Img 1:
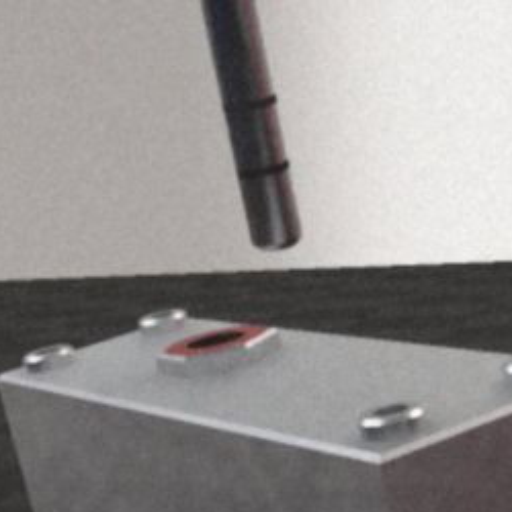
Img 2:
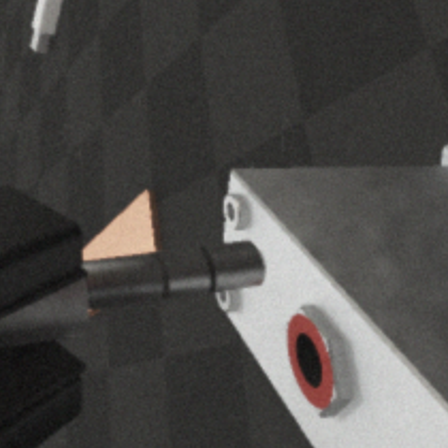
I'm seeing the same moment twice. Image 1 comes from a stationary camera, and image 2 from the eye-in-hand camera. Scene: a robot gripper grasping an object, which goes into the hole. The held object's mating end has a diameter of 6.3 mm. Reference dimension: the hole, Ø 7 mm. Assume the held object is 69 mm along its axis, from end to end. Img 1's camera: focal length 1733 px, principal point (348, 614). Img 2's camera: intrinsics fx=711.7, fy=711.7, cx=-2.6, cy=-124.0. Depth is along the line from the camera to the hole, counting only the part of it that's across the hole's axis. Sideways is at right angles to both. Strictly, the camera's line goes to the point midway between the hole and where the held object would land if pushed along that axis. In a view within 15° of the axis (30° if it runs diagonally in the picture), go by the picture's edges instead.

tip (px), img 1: (279, 246)
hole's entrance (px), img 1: (215, 340)
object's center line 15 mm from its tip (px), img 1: (253, 119)
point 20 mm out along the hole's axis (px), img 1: (174, 165)
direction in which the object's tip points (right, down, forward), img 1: [0.19, 0.88, 0.43]
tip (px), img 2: (258, 261)
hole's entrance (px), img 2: (308, 359)
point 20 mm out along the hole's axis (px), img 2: (184, 367)
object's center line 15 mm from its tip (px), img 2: (168, 274)
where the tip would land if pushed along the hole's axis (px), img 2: (302, 260)
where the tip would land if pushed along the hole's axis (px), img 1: (292, 307)
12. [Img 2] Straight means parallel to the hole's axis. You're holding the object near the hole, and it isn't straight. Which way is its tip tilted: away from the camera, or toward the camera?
away
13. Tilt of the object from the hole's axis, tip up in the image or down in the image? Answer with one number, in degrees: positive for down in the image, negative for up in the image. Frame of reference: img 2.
-5
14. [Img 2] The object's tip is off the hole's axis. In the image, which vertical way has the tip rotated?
Up
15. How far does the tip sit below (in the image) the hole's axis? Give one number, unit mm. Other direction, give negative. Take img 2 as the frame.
-13.0
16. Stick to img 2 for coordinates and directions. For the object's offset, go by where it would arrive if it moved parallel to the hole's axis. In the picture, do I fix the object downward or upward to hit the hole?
Fix it downward in the picture.
